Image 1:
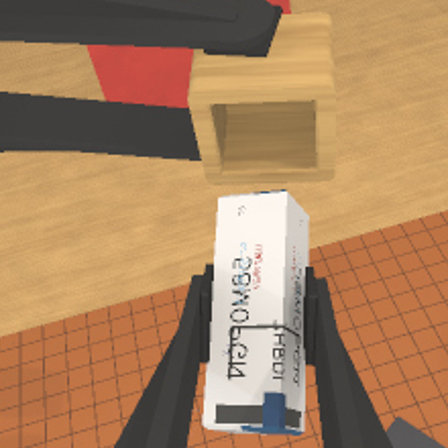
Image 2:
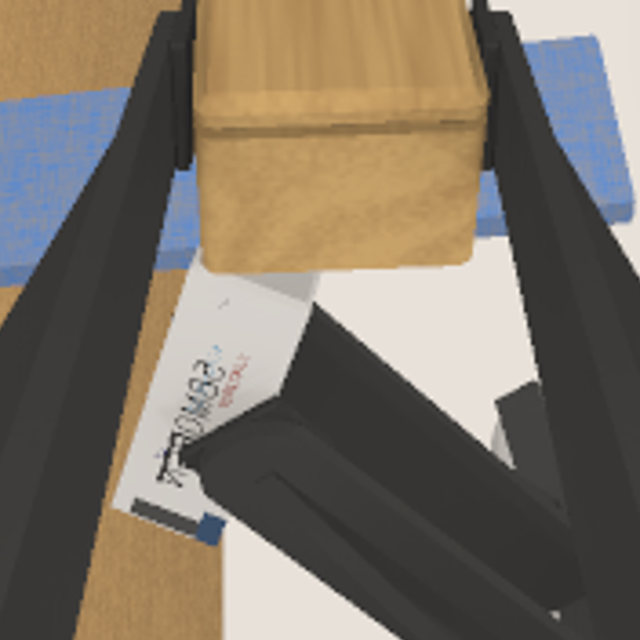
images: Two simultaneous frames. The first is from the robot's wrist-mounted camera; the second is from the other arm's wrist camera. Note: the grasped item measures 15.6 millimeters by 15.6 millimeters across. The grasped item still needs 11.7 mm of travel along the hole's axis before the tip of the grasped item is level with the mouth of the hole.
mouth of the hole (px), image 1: (265, 139)
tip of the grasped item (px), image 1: (265, 204)
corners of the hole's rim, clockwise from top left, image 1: (209, 106), (314, 102), (316, 170), (222, 173)
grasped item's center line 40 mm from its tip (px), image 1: (256, 389)
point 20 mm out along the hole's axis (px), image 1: (263, 212)
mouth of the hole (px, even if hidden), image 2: (331, 170)
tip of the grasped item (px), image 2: (266, 243)
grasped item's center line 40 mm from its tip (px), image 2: (192, 445)
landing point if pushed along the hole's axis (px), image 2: (264, 175)
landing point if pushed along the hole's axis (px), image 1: (266, 163)
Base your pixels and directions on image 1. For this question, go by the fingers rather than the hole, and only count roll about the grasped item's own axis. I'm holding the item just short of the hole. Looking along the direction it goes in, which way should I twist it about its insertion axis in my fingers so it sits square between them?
Clockwise
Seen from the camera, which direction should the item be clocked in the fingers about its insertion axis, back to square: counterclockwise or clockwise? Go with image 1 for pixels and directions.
clockwise
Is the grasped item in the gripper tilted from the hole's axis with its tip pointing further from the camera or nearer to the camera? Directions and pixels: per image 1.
nearer
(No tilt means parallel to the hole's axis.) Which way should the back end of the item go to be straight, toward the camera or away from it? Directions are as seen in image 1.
Toward the camera, by 16°.
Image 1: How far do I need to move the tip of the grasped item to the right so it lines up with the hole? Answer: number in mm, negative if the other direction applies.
-0.2
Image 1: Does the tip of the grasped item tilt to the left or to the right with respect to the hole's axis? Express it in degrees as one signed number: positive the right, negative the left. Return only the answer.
1
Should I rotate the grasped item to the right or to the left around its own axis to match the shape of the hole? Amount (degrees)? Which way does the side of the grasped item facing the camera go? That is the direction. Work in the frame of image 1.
right, 15 degrees
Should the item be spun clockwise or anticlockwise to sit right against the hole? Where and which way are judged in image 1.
clockwise
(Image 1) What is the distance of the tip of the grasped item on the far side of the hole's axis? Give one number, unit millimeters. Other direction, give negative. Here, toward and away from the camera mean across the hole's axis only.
8.1
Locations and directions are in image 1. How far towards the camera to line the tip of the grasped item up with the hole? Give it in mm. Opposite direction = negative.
8.1
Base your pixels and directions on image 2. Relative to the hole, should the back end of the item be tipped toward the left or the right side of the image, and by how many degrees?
Toward the right side, 16 degrees
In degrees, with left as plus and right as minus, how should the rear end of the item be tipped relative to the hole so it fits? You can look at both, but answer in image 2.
-16°
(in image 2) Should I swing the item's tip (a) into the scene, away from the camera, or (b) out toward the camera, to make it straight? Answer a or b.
b
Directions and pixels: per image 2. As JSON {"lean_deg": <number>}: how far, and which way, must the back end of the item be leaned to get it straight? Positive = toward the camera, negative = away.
{"lean_deg": -3}
